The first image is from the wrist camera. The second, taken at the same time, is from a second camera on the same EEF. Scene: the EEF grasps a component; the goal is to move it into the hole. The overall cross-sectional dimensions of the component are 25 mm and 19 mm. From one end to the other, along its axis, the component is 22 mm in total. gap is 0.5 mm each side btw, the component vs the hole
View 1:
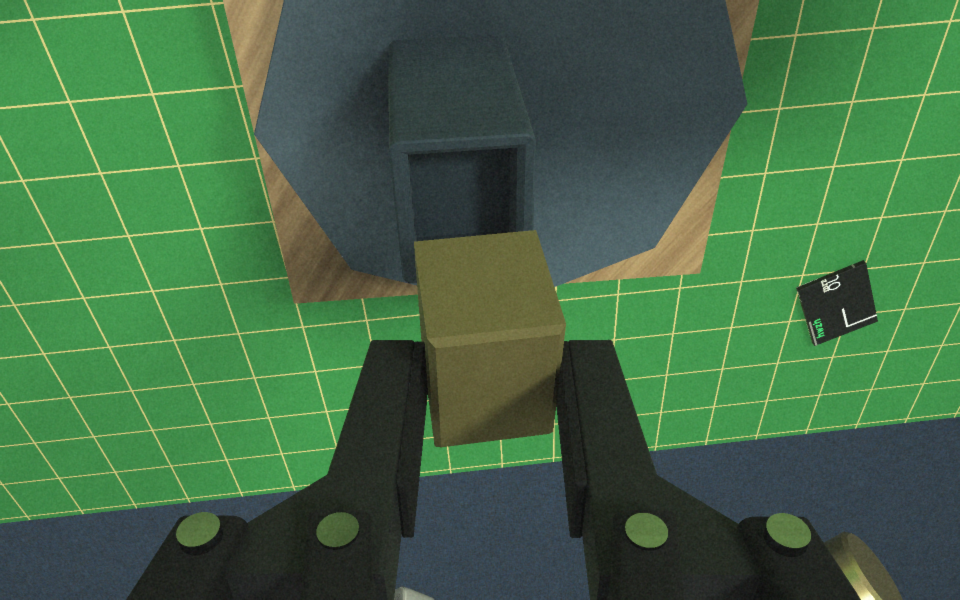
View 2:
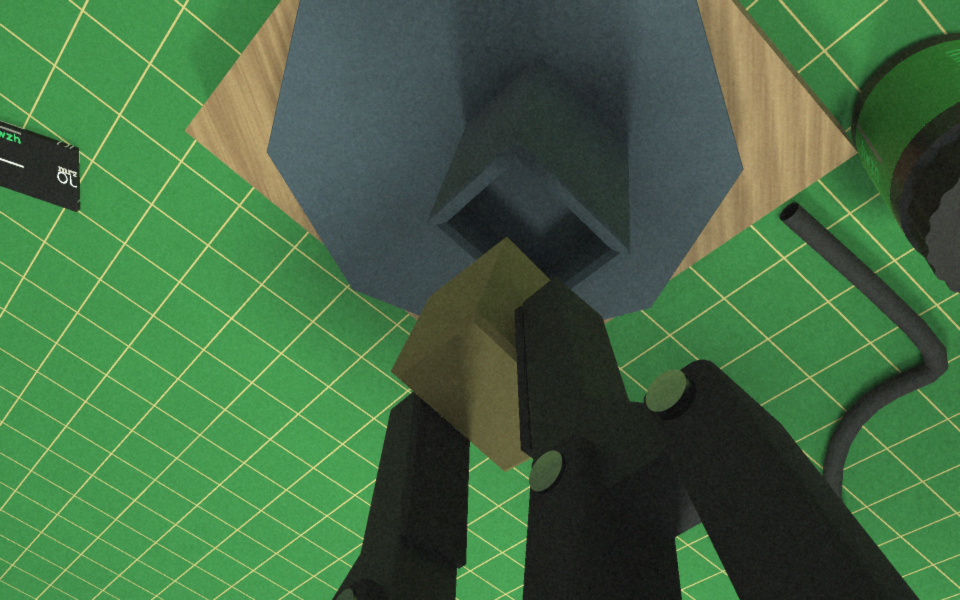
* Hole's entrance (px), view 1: (465, 214)
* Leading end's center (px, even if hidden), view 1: (474, 290)
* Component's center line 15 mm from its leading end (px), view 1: (489, 357)
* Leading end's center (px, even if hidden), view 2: (519, 314)
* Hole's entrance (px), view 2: (527, 238)
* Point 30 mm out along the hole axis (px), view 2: (509, 333)
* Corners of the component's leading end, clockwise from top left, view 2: (439, 294), (507, 241), (602, 335), (530, 379)
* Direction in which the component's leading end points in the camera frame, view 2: [0.24, -0.56, 0.79]
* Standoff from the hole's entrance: 24.0 mm
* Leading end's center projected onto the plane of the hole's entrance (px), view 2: (532, 241)
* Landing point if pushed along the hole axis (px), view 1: (463, 210)
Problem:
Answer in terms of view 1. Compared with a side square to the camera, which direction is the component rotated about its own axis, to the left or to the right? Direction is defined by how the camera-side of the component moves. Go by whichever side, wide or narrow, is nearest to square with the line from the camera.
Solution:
Right
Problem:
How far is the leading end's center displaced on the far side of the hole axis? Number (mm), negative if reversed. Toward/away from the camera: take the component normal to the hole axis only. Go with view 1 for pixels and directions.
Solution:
-1.1
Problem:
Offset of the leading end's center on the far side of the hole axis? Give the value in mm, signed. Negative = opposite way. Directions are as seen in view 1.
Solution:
-1.1
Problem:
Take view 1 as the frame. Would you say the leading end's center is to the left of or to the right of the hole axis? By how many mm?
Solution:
0.2 mm left
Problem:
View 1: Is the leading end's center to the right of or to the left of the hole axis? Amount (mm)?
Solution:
0.2 mm left
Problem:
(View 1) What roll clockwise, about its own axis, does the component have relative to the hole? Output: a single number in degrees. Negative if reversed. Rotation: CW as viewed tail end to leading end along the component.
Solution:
1
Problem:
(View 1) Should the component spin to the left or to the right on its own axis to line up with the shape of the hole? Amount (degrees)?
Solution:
1° left
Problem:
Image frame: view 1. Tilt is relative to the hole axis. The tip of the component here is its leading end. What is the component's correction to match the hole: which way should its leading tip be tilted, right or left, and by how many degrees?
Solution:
Right, 3 degrees
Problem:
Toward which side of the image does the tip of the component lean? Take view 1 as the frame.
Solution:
Left
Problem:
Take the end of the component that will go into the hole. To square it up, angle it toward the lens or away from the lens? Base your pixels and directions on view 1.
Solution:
Away from the lens
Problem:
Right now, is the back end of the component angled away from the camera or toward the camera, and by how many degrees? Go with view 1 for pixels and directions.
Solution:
Away from the camera, 5 degrees
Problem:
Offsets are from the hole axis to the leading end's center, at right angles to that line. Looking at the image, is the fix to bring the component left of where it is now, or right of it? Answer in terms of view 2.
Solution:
The fix is to bring it left.
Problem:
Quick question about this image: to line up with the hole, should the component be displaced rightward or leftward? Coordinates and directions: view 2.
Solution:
It should be displaced leftward.
